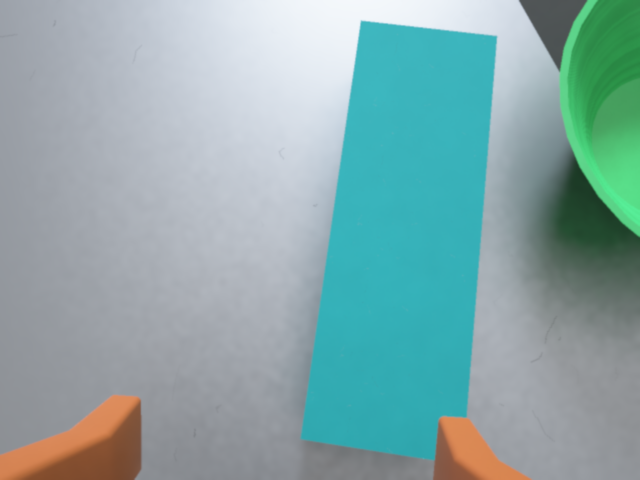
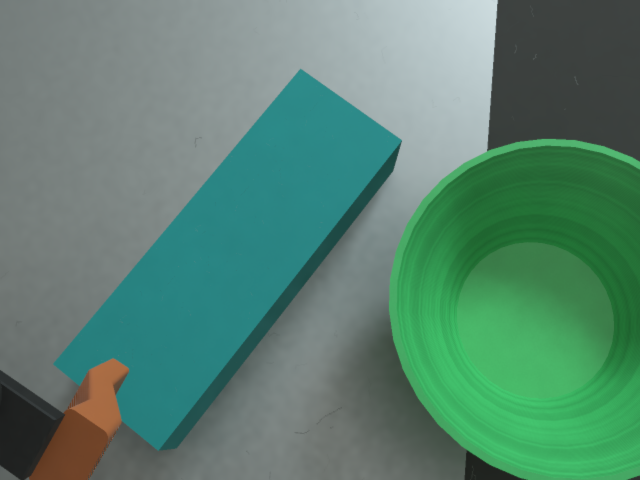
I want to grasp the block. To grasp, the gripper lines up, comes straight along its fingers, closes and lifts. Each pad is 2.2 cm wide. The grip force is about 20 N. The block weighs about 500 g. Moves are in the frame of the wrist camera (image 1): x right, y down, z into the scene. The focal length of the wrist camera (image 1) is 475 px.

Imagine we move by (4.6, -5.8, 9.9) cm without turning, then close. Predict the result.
It's held firmly, and lifts cleanly.

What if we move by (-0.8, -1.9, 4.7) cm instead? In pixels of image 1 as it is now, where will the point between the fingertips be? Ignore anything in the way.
(273, 337)
